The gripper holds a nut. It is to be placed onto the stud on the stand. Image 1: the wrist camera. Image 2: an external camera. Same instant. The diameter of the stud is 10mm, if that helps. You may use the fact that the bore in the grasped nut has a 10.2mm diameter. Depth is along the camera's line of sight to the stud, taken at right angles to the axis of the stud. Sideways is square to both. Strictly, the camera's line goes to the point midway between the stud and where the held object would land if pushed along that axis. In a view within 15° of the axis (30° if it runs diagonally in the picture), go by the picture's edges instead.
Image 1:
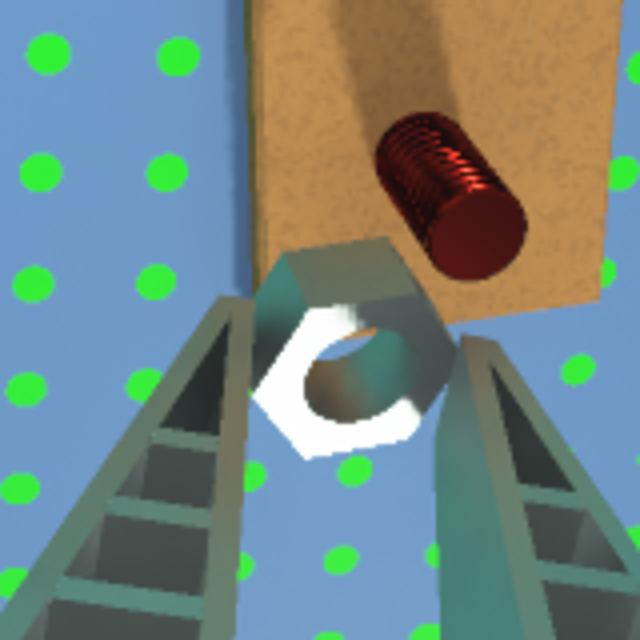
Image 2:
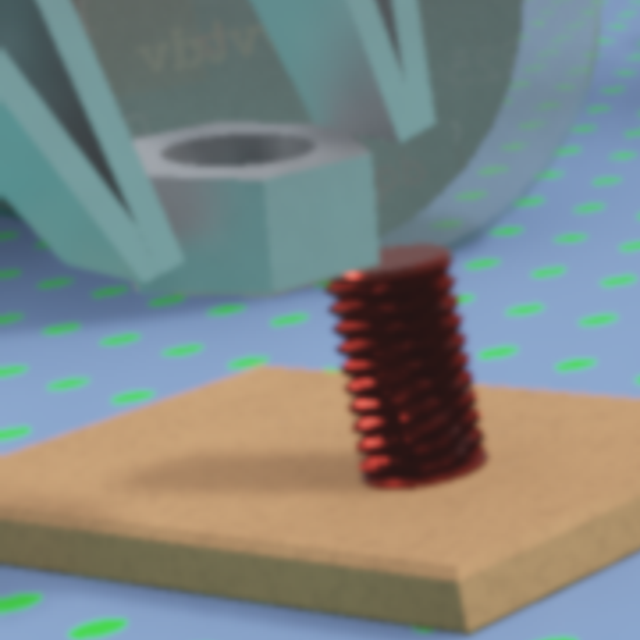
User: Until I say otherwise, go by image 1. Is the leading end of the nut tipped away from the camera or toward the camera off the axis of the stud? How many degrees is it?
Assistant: 7° toward

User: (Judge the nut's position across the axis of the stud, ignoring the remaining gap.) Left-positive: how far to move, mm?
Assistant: -15 mm

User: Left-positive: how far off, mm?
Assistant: 15 mm
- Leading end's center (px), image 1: [331, 315]
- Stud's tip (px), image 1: [478, 237]
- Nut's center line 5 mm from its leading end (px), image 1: [348, 351]
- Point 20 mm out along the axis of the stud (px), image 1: [562, 355]
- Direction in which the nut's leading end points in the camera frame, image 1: [-0.29, -0.53, 0.80]
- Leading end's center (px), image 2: [249, 264]
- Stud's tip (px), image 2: [385, 258]
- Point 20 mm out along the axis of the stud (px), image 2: [338, 4]
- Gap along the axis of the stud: 4 mm
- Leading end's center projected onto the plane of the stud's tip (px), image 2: [258, 312]
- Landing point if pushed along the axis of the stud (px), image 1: [320, 294]
